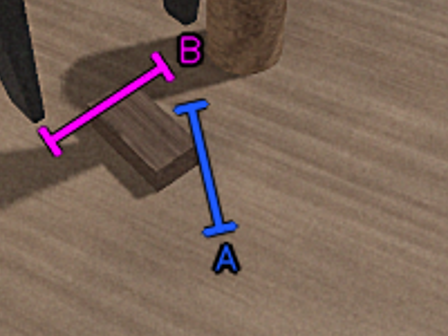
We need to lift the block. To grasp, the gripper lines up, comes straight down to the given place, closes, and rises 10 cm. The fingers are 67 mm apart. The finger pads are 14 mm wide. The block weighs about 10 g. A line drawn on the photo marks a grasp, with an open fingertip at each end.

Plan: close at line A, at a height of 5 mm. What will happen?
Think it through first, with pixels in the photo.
Open fingertips: [191, 107] and [219, 229]
Way in: clear.
The fingers overlap it by 9 mm from their tips.
They only catch its edge, so the first finger pushes it aside.
Answer: A finger catches its edge, and pushes it aside.
